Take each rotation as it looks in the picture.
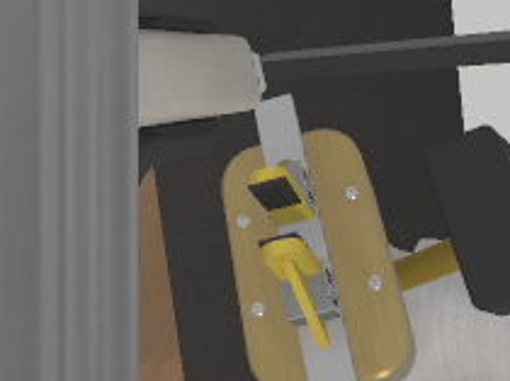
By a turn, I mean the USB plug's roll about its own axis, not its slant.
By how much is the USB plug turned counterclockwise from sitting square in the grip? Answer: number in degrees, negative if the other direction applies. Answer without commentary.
14.7
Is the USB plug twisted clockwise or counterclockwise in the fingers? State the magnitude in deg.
14.7° counterclockwise
